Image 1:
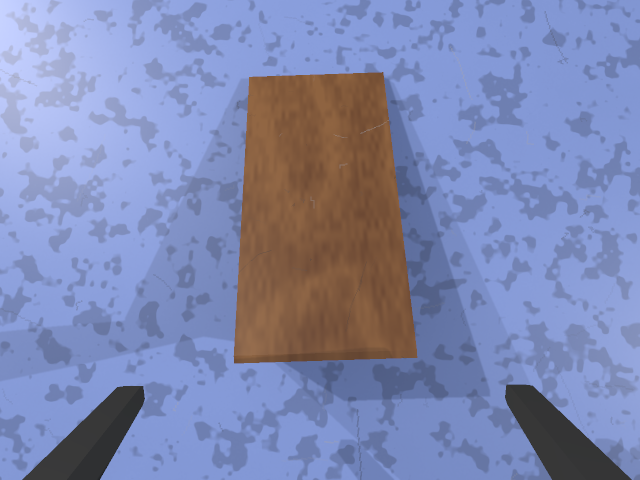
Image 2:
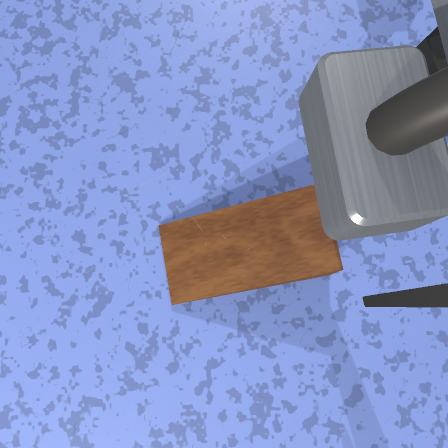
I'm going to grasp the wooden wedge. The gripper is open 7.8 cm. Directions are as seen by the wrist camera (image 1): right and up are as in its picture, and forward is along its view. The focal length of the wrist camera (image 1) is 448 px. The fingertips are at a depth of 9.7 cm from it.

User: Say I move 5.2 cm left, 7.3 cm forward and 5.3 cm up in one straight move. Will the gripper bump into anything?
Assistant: Yes
